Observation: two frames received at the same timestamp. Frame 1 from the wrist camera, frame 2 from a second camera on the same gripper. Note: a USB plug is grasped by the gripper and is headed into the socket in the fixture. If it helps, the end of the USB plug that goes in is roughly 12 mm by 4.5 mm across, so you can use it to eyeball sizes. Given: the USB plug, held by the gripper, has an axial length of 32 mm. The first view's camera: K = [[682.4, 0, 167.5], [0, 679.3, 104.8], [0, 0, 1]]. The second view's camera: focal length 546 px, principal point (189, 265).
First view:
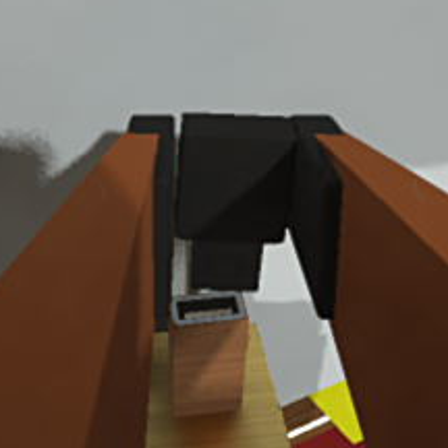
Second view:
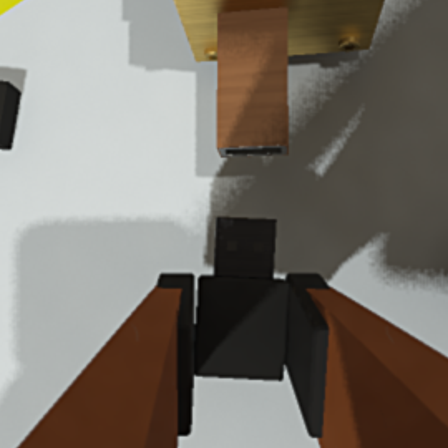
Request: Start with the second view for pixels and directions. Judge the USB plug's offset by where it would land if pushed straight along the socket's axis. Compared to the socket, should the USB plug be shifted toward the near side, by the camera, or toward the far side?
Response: Toward the far side, 8.4 mm.
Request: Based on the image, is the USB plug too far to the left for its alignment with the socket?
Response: Yes
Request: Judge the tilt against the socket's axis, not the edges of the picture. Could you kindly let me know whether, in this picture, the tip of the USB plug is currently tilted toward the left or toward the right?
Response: The tip is tilted toward the right.
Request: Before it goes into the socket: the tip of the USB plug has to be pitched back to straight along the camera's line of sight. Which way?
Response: Away from the lens
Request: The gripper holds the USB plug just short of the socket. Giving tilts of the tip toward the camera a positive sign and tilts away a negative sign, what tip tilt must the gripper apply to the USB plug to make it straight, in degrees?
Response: -7°
